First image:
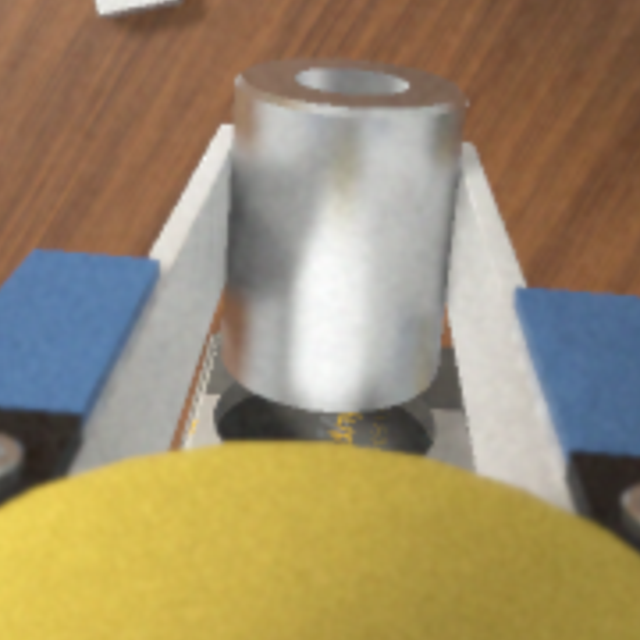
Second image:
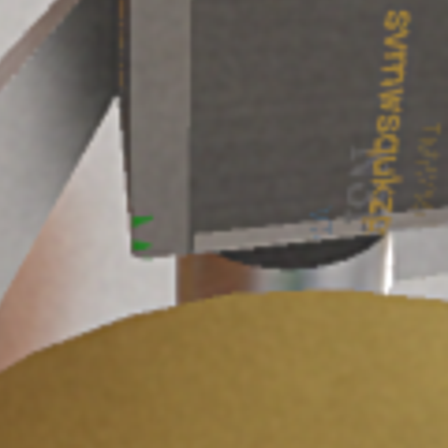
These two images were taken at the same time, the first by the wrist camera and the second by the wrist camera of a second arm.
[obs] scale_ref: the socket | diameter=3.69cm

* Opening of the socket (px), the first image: (325, 416)
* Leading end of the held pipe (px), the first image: (330, 352)
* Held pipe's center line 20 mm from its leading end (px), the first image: (339, 240)
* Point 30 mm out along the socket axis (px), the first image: (338, 248)
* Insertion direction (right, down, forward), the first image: [-0.08, 0.97, 0.24]
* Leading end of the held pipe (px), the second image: (287, 199)
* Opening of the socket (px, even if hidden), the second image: (307, 143)
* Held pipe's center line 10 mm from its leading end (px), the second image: (284, 250)
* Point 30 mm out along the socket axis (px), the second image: (298, 296)
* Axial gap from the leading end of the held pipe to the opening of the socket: 10 mm
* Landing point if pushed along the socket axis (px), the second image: (290, 145)
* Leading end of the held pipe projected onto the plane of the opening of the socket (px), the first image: (325, 407)

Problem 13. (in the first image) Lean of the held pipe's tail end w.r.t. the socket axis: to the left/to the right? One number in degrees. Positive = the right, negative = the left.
0

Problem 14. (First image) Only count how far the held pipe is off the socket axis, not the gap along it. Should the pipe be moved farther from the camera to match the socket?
No

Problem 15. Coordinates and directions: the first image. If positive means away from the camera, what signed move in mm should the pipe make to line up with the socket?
-3 mm
